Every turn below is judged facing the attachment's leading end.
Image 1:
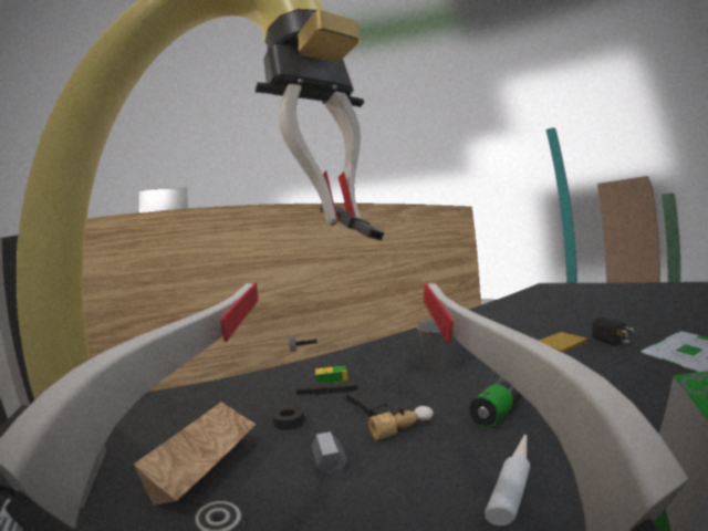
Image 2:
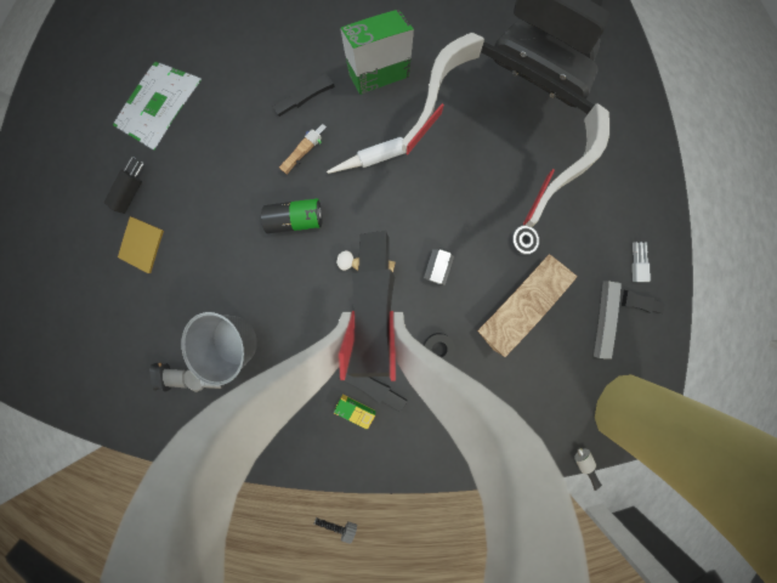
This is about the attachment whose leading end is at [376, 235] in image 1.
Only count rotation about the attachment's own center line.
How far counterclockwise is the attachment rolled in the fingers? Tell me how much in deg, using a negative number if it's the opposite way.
-15
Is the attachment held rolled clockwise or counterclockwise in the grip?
Clockwise
